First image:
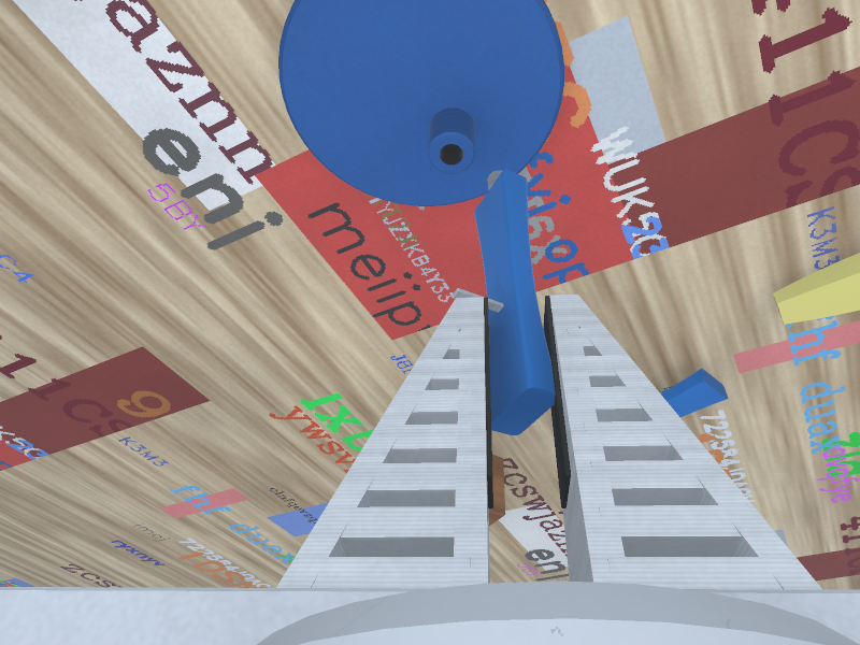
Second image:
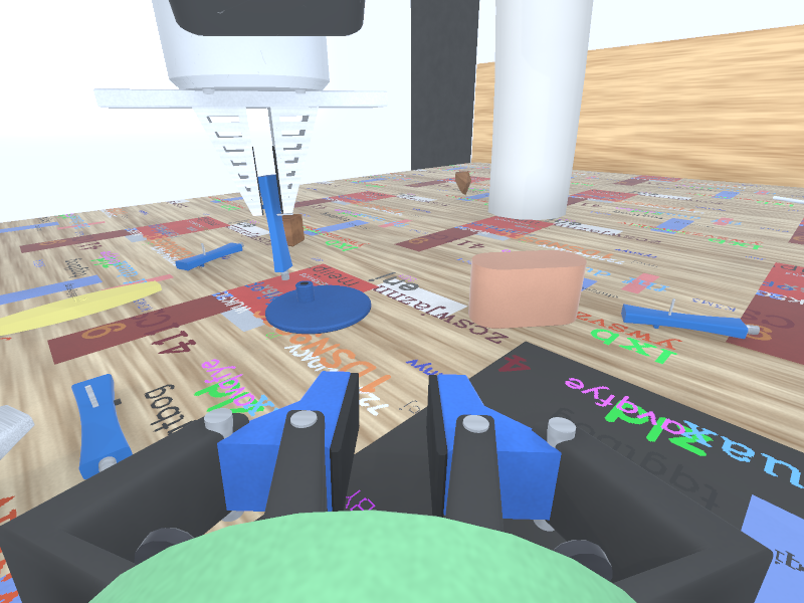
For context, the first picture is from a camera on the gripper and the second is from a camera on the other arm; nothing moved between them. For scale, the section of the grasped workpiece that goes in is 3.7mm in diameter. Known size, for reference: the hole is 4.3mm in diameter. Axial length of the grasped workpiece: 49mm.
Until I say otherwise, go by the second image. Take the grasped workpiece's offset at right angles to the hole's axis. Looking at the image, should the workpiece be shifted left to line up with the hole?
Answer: No
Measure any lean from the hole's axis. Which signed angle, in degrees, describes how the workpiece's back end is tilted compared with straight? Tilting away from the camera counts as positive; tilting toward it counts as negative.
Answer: +3°
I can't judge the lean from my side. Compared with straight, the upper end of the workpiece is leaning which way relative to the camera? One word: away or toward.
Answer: away
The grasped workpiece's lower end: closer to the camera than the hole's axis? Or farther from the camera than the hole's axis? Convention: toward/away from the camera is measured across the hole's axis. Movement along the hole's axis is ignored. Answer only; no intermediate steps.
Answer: Farther
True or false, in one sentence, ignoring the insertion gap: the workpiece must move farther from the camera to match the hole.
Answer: False, it must not move farther from the camera.
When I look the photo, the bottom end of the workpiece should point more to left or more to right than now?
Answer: left
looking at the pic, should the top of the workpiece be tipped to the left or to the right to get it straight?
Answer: right
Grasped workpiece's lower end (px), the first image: (498,178)
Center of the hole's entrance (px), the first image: (451,154)
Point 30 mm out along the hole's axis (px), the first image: (446,267)
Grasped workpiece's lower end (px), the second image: (285,279)
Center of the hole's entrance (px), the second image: (304,283)
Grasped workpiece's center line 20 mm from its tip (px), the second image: (278,239)
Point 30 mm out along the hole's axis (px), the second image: (296,223)
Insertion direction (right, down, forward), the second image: [0.01, 0.91, 0.41]
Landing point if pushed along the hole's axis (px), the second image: (286,282)
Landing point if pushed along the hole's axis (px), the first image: (497,172)
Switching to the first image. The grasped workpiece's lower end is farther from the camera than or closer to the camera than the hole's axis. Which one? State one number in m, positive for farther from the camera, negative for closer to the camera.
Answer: 0.0038
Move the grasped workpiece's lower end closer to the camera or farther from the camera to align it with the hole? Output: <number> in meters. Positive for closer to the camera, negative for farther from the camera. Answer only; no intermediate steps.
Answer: 0.0038
